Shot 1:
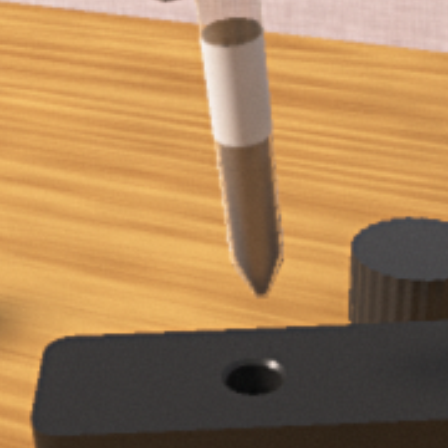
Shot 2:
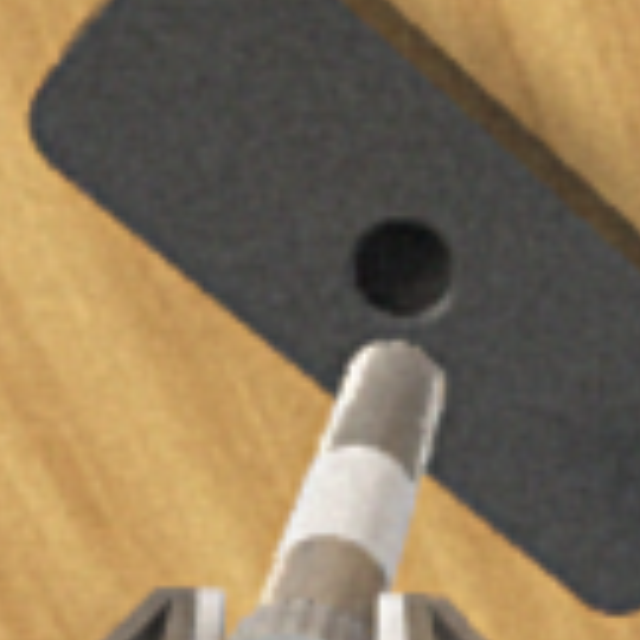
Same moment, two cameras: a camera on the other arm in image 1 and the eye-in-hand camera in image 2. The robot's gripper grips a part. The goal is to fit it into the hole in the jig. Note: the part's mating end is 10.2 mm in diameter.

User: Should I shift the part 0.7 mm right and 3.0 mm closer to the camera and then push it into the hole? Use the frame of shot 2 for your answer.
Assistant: No. Tilt the part's tail end 9° right, pivoting on its tip. Then make that move, and slide it straight in.
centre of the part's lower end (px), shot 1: [261, 295]
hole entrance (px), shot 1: [254, 376]
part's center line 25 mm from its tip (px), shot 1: [249, 186]
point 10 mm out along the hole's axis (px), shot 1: [253, 335]
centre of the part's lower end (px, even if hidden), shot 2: [406, 355]
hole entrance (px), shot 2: [403, 272]
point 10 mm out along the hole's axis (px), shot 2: [406, 298]
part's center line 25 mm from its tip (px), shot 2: [375, 447]
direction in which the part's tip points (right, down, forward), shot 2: [0.11, -0.47, 0.88]
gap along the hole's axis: 20.9 mm
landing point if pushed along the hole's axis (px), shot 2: [400, 297]
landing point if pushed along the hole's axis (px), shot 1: [263, 382]
